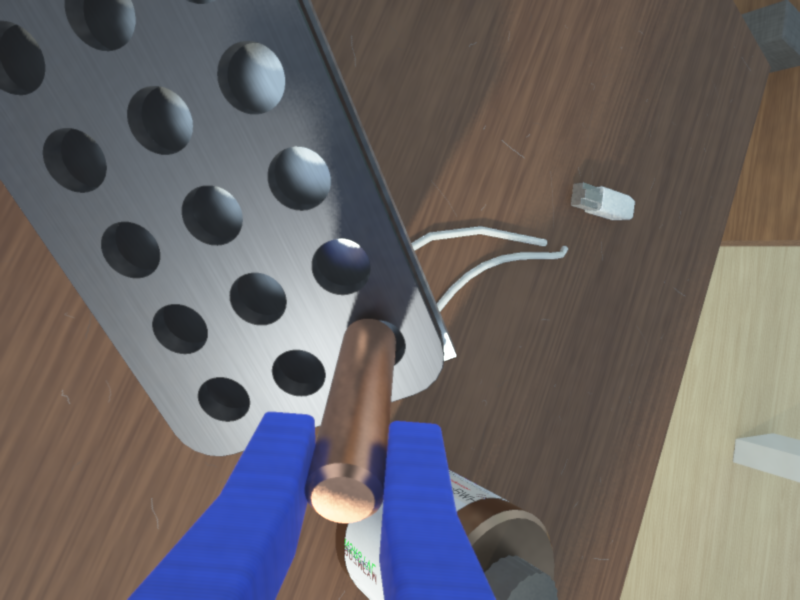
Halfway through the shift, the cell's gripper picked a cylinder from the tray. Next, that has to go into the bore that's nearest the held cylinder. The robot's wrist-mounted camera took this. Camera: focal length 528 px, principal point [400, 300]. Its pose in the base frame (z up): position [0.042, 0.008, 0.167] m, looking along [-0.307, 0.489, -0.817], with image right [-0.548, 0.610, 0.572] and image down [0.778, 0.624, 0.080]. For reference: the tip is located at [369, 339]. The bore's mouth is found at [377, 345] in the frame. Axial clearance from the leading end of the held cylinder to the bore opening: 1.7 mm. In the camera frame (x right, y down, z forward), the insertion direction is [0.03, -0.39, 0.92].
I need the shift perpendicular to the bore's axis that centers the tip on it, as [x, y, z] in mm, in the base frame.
[0.6, 3.3, 0.5]
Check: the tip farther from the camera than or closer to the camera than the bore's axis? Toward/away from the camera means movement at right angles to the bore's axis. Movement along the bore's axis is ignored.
Closer
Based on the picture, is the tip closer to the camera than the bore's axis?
Yes
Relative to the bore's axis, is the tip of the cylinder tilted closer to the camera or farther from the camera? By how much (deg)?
Closer, 3°
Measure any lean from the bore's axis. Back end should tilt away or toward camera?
toward
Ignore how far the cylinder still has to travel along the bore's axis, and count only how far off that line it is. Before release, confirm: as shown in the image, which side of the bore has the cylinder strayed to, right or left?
Left
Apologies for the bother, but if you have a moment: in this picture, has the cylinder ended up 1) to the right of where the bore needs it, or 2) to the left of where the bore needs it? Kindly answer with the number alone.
2
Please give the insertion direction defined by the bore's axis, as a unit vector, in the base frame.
[-0.60, 0.23, -0.77]
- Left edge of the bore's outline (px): [350, 341]
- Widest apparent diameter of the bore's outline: 56 px
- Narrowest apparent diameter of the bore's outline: 49 px
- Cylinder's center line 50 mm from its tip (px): [345, 483]
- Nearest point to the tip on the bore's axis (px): [377, 348]
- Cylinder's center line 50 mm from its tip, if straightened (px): [345, 471]
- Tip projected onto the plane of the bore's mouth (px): [370, 336]
